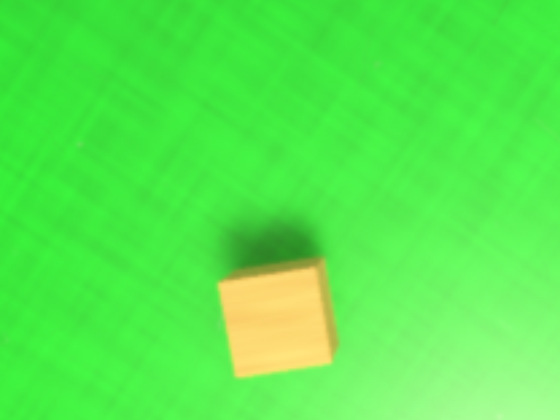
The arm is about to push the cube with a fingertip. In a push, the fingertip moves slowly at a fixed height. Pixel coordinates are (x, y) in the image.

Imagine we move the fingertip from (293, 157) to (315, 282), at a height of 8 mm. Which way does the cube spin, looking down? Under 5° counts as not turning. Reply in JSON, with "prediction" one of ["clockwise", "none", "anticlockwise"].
{"prediction": "clockwise"}
